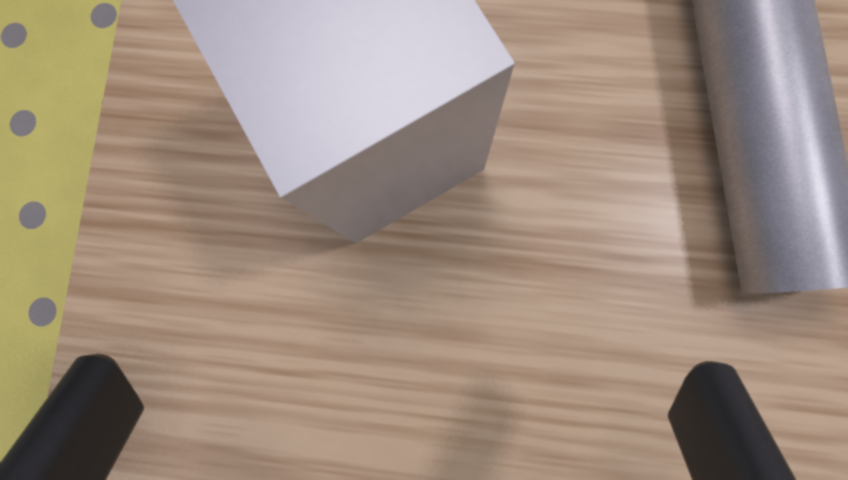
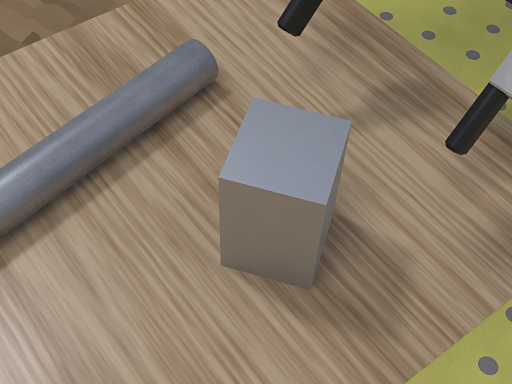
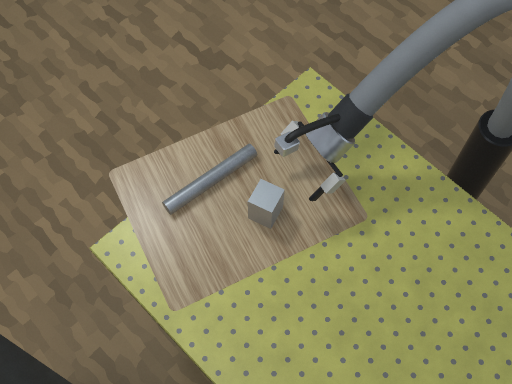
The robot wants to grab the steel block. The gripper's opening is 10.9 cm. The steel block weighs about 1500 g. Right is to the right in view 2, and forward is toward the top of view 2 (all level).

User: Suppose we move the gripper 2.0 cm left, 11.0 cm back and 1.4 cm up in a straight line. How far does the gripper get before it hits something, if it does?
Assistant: About 6.7 cm
